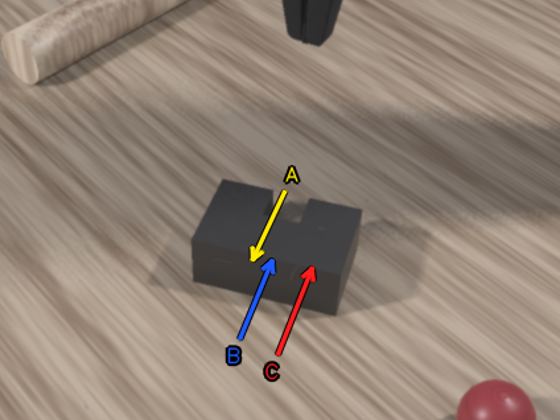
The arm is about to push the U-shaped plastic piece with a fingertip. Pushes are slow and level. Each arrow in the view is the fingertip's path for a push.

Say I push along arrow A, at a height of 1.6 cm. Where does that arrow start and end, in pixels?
From (284, 191) to (252, 259)

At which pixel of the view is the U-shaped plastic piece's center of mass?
(276, 247)

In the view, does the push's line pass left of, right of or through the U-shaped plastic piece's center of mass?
Left of it

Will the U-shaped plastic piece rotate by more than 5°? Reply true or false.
true
